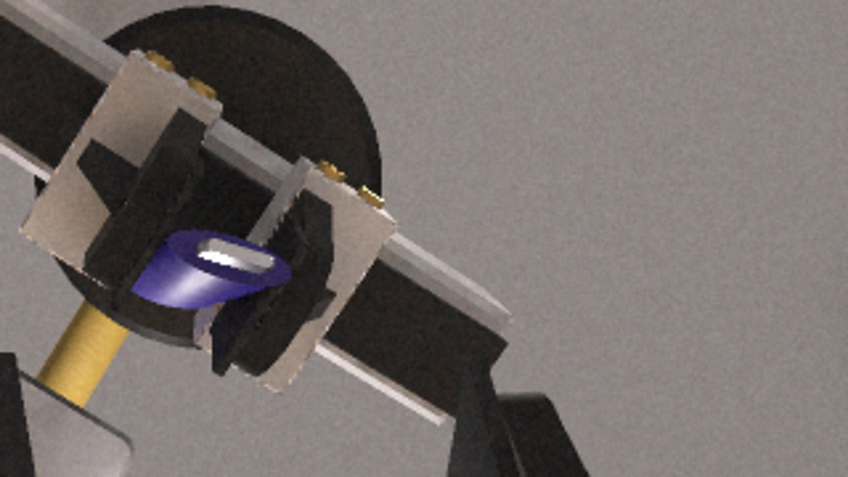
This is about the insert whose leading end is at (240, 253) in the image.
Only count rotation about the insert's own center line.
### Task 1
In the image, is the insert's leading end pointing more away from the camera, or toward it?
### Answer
Toward

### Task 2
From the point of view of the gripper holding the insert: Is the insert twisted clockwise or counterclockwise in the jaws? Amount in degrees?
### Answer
Clockwise, 15.6°
